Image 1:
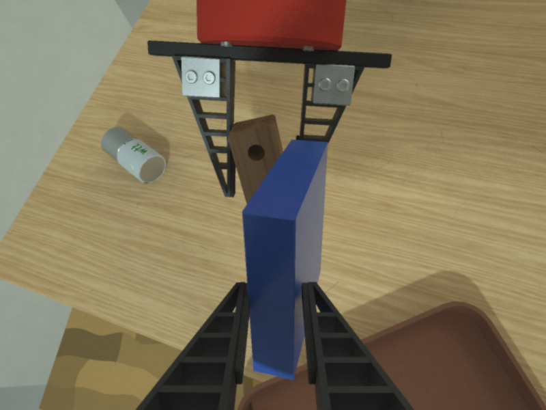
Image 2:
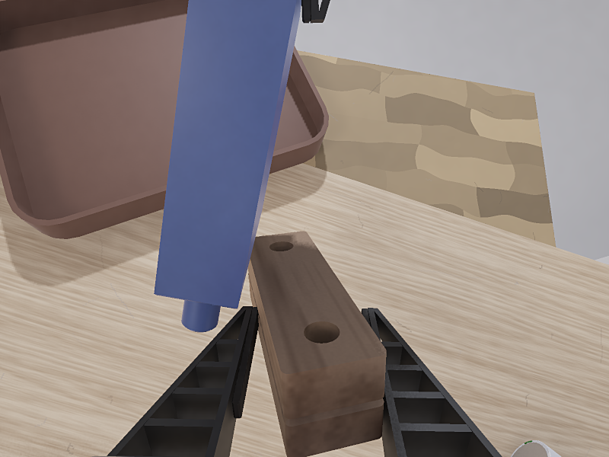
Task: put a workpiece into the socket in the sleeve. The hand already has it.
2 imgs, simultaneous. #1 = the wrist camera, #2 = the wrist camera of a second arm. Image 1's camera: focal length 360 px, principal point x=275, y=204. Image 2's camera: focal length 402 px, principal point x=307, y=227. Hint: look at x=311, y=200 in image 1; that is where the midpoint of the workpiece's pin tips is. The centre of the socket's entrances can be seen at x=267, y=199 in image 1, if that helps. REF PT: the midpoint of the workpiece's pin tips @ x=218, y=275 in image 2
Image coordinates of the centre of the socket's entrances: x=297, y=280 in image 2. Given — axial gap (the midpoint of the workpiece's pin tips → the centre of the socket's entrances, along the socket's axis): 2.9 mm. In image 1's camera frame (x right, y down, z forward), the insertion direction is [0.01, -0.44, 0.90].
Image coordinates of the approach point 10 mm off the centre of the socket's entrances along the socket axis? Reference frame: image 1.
x=267, y=208

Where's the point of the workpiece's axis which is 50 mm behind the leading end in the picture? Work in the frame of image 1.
x=286, y=266

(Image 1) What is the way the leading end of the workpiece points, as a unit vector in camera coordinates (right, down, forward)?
[0.26, -0.48, 0.84]

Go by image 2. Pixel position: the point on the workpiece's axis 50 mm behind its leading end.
x=252, y=77

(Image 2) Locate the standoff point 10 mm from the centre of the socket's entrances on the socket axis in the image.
x=296, y=246

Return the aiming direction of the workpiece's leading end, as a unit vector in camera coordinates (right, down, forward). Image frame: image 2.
[-0.22, 0.93, 0.30]

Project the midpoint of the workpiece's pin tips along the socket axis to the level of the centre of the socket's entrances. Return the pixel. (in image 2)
x=219, y=285

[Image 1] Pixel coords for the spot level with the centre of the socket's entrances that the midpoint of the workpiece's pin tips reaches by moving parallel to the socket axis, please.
x=311, y=197

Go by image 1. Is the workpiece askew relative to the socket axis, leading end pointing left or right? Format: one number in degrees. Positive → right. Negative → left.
15

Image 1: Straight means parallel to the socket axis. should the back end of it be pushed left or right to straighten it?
right

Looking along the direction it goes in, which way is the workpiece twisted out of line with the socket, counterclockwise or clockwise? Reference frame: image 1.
It's twisted 12° clockwise out of line.

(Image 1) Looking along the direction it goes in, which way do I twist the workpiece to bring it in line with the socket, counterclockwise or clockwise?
Twist it 12° counterclockwise.

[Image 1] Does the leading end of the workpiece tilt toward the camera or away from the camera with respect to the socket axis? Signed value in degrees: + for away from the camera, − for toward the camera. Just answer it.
-2

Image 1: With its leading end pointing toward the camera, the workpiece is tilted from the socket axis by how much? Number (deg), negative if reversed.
2

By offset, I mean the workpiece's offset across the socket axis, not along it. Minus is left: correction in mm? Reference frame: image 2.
20.5 mm

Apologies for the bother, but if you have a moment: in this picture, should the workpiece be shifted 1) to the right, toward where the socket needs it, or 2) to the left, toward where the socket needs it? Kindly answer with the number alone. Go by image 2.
1
